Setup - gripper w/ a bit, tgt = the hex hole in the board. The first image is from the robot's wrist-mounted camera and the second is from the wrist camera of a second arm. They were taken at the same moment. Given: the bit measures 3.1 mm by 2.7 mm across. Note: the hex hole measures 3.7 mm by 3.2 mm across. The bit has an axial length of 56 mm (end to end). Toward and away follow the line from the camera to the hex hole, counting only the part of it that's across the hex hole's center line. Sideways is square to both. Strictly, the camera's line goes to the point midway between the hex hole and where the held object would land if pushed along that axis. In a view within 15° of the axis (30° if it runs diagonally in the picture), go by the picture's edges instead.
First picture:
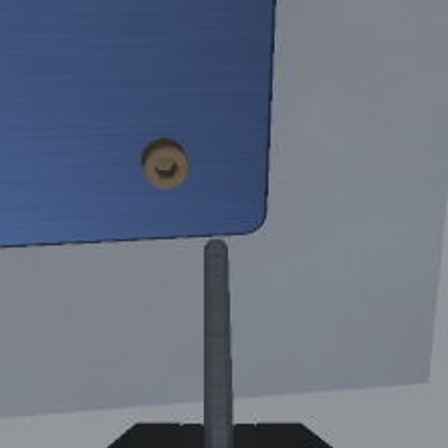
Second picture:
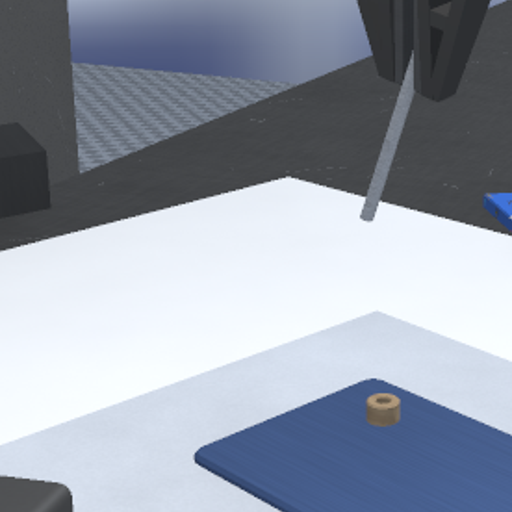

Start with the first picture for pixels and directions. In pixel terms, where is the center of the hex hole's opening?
(167, 168)
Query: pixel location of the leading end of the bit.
(215, 246)
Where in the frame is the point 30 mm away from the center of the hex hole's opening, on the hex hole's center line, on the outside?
(198, 242)
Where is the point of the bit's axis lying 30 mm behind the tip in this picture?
(218, 429)
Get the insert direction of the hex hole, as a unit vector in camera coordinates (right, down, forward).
[-0.18, -0.32, 0.93]
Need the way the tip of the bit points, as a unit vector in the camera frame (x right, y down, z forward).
[0.00, -0.55, 0.84]
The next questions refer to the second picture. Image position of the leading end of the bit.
(366, 219)
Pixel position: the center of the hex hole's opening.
(383, 399)
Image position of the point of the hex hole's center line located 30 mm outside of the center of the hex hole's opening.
(383, 274)
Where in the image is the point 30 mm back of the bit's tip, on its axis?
(409, 85)
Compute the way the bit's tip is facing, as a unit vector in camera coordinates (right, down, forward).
[-0.32, 0.92, 0.21]
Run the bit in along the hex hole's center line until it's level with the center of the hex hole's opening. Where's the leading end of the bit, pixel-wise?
(365, 407)
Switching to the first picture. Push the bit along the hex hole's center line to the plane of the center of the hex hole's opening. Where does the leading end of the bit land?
(165, 137)
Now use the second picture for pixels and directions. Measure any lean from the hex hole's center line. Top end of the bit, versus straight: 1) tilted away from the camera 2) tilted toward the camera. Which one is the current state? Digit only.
1
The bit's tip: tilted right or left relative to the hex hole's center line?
left
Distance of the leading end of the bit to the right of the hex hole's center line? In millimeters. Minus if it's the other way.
-3.8
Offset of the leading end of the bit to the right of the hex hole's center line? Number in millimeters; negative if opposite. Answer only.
-3.8
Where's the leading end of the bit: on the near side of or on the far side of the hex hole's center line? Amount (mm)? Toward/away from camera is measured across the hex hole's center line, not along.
near side, 4.1 mm
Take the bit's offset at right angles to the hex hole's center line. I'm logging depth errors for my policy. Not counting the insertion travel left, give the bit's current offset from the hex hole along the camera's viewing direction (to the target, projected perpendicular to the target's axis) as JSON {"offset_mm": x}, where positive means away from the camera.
{"offset_mm": -4.1}
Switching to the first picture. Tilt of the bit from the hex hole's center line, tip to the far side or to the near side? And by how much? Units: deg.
near side, 10 degrees
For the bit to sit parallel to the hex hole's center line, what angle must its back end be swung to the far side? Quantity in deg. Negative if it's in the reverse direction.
-10
